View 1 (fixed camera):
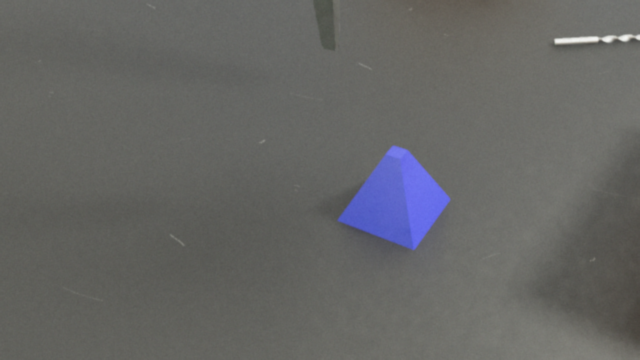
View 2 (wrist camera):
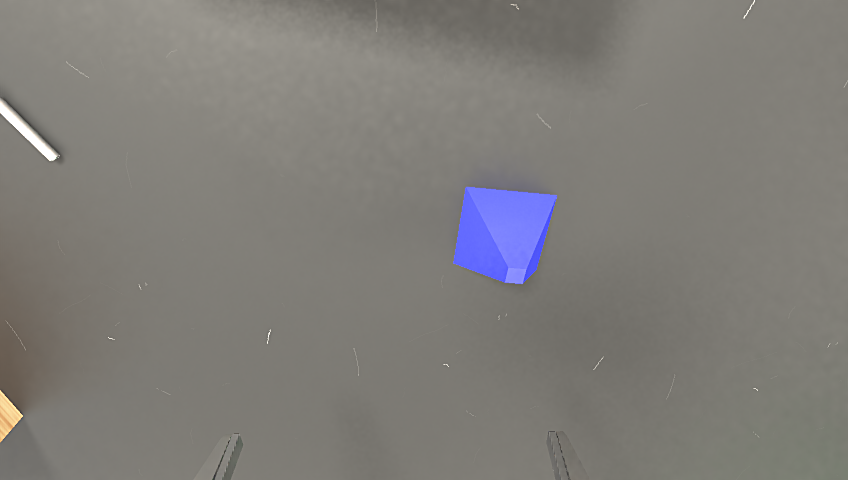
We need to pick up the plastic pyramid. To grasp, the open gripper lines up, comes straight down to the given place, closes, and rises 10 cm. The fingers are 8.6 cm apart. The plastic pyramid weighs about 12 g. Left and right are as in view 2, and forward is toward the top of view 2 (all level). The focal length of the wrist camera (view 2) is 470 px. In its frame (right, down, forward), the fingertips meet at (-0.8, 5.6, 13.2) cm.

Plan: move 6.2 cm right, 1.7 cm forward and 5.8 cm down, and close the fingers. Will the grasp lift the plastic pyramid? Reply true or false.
true

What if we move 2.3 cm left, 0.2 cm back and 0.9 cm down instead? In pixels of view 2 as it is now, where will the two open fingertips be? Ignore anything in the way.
(178, 418) and (464, 415)

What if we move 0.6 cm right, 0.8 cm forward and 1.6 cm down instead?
(274, 375) and (558, 372)
